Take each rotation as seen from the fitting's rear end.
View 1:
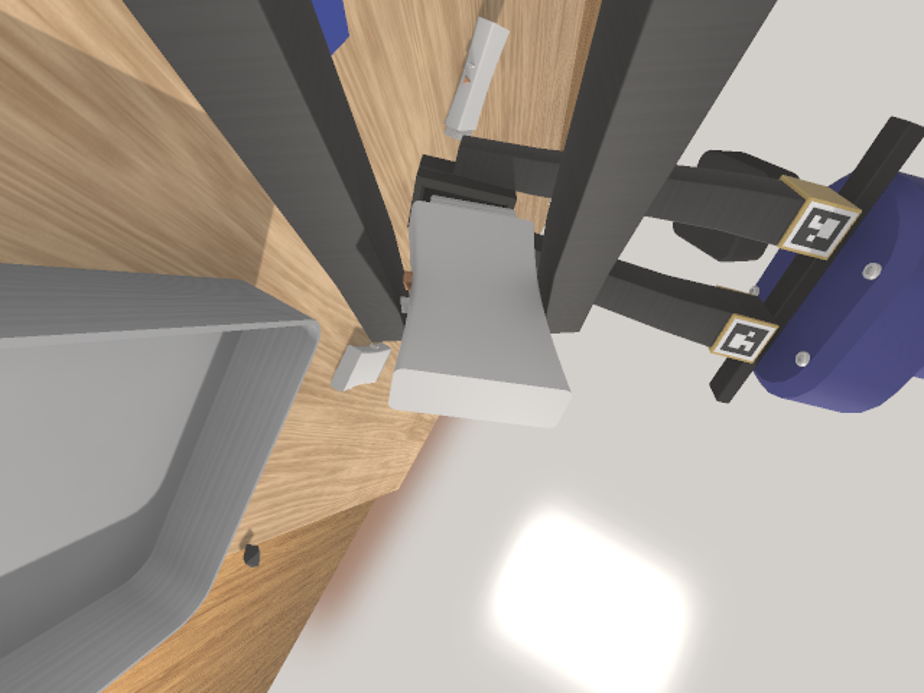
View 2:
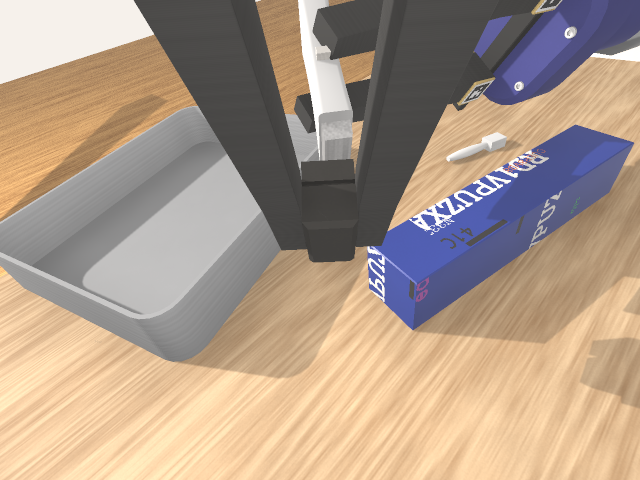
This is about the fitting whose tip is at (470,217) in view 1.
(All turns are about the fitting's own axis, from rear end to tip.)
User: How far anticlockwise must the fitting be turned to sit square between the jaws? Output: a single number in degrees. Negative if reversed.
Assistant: 15
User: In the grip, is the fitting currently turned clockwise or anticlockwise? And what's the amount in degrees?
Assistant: 15 degrees clockwise
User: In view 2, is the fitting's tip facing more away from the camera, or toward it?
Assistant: toward
